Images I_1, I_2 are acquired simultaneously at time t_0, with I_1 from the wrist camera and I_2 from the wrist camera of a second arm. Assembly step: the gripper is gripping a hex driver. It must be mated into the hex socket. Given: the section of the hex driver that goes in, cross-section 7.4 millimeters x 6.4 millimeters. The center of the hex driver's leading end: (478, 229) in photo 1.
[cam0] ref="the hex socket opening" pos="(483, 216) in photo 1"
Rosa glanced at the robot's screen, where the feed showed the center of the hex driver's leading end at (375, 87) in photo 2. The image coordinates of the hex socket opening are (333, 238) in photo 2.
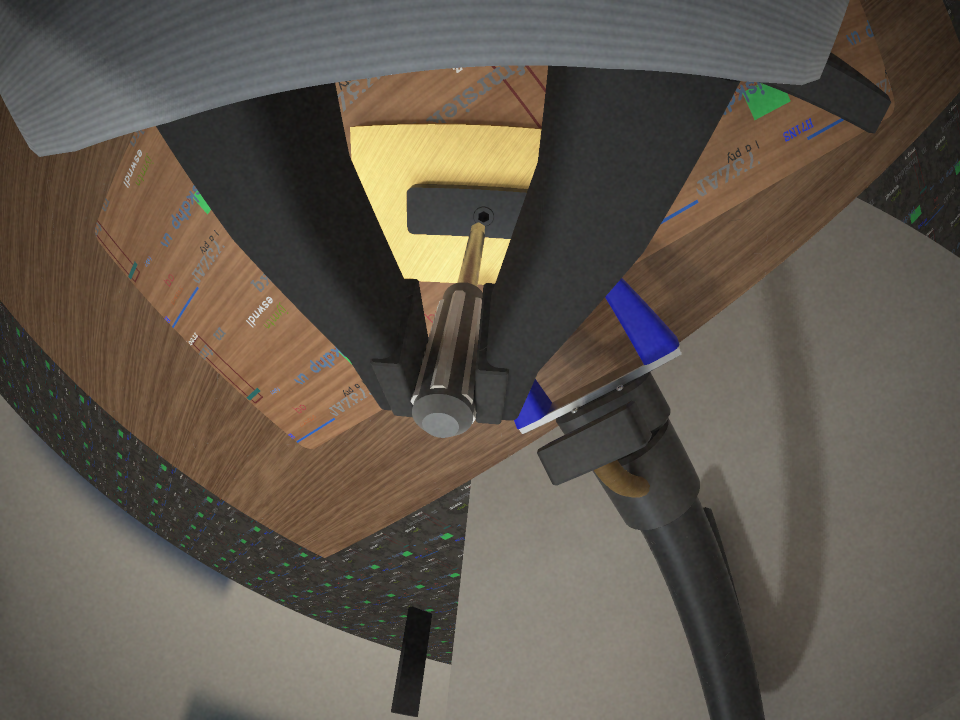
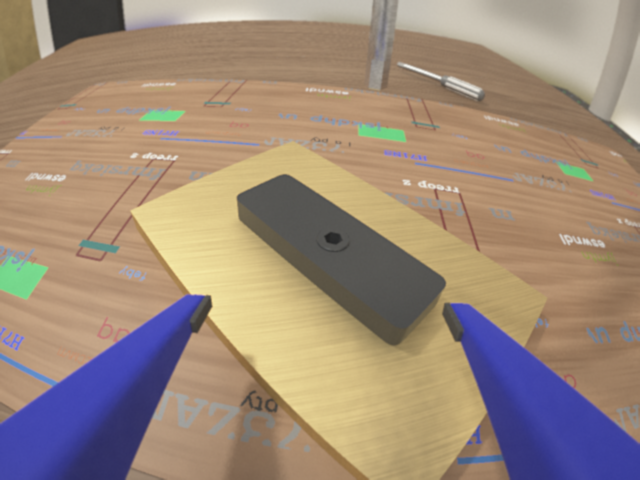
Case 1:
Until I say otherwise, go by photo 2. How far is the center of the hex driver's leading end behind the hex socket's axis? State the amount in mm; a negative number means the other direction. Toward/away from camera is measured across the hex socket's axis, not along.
+8.7
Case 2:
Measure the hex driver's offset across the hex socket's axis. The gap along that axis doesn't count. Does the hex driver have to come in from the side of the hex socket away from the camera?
Yes
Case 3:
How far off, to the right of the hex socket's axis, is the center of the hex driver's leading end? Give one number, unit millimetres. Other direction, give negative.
+7.1
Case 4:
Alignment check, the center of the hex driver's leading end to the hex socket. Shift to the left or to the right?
left
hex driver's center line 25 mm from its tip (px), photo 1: (474, 248)
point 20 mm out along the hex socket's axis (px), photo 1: (481, 226)
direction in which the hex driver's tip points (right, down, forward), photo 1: [0.07, -0.61, 0.79]
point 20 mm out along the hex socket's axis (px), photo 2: (338, 197)
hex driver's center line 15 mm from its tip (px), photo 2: (381, 42)
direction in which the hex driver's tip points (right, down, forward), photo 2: [-0.04, 0.73, 0.69]
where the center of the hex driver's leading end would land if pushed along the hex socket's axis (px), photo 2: (352, 226)
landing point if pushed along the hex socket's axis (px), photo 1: (485, 200)
